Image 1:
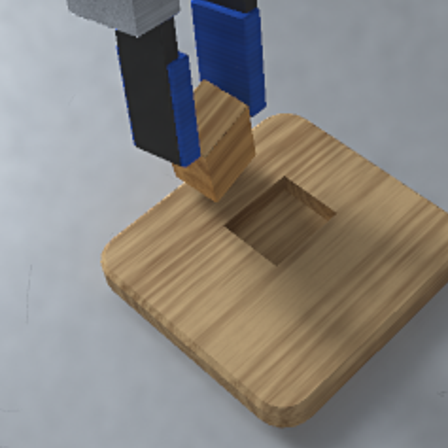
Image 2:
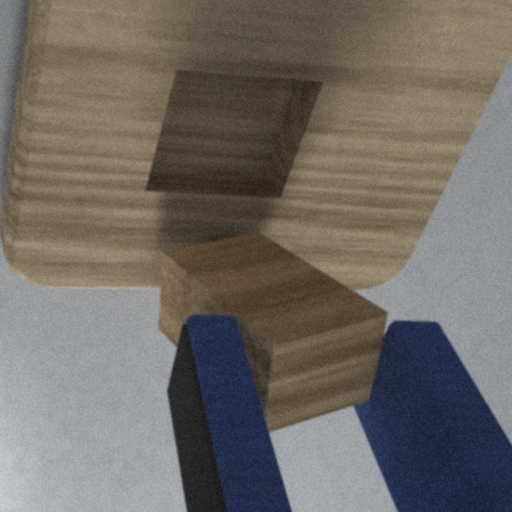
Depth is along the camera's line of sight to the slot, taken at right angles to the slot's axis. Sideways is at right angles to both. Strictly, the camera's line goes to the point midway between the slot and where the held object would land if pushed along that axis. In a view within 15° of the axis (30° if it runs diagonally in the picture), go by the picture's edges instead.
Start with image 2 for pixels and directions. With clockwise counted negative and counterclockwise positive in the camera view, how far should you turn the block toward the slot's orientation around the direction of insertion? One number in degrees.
-8°
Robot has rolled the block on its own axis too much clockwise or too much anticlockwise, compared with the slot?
anticlockwise
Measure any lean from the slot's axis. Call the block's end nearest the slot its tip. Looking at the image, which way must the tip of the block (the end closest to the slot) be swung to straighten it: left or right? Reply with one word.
right
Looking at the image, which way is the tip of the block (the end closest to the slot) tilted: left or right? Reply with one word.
left
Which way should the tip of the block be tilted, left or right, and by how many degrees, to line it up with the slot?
Right, 14 degrees
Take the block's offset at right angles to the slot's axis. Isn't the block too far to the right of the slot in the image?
No
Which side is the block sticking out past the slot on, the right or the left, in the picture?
left
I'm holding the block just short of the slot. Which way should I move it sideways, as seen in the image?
Right.
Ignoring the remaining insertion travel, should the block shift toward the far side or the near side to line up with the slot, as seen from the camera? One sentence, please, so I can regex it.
It should shift toward the near side.
